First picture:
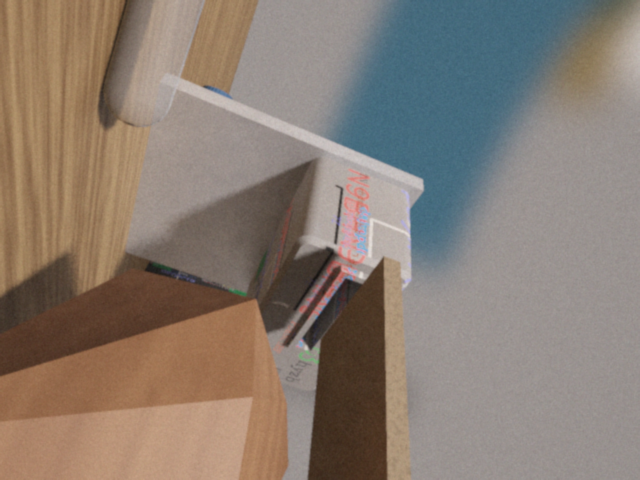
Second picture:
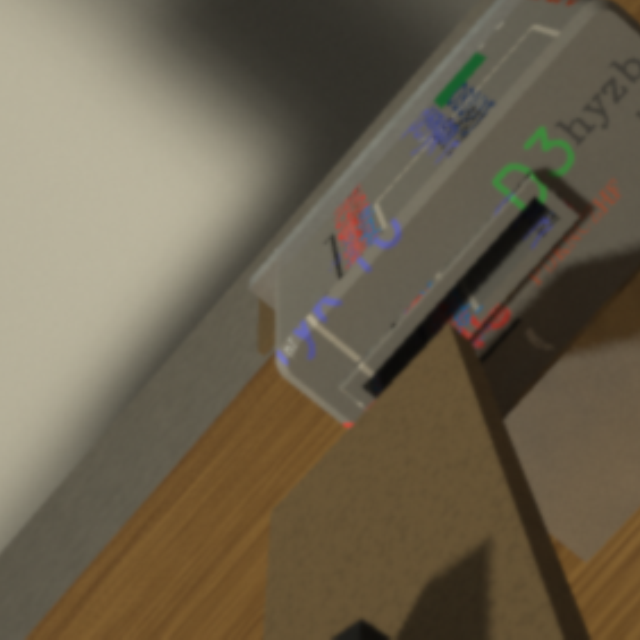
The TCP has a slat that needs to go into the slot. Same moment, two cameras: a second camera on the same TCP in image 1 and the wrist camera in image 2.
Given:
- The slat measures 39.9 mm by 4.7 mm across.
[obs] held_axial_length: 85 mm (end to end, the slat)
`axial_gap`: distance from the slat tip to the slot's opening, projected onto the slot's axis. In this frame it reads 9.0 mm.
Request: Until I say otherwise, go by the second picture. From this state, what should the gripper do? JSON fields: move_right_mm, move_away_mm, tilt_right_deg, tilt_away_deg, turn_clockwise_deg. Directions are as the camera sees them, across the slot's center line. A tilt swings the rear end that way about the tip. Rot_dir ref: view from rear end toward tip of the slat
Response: {"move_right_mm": 19.2, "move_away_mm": -10.3, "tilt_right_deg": 2, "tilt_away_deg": 0, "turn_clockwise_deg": 0}

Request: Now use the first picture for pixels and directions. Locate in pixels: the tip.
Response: (357, 303)

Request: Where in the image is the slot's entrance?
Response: (326, 317)

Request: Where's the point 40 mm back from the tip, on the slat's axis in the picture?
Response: (352, 445)

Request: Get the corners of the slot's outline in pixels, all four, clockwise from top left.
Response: (345, 277), (362, 284), (310, 351), (295, 346)

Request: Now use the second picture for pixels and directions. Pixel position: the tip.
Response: (370, 427)

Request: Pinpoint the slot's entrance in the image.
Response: (460, 303)

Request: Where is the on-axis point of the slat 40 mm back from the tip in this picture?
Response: (391, 593)

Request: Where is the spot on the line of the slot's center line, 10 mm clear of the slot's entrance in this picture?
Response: (472, 326)

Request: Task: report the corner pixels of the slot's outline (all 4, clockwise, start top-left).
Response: (534, 195), (560, 218), (387, 408), (361, 387)

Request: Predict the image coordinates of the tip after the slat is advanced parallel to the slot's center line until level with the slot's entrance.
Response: (365, 401)

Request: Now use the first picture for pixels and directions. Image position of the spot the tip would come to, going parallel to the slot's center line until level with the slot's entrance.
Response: (358, 278)

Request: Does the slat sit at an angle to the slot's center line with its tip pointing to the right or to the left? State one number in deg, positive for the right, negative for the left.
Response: -1
